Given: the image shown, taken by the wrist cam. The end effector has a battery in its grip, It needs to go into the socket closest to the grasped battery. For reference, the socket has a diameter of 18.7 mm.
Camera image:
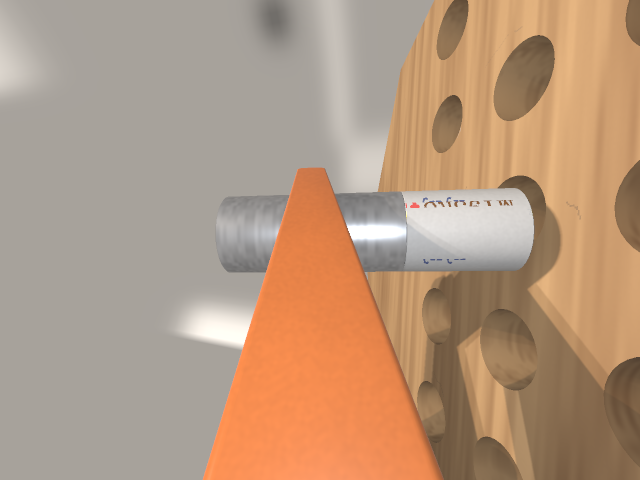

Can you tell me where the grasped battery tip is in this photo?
(513, 229)
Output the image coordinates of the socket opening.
(513, 214)
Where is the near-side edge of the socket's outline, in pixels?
(545, 215)
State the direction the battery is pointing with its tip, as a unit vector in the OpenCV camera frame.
[1.00, -0.02, -0.10]
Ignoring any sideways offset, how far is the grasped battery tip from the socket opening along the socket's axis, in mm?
4.8 mm
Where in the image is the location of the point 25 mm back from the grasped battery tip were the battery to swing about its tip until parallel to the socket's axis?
(407, 222)
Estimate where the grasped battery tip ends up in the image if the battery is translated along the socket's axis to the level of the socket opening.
(531, 230)
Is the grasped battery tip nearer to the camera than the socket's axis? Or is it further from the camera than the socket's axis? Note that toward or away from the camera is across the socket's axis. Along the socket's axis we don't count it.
nearer
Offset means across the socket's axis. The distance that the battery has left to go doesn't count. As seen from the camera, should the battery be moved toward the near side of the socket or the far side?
far
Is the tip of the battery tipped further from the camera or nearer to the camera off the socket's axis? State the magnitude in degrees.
15 deg nearer
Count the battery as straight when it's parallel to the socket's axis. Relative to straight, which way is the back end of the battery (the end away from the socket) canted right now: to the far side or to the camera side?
Far side
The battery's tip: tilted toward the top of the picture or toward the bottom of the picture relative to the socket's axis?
up
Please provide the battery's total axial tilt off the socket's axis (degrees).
16
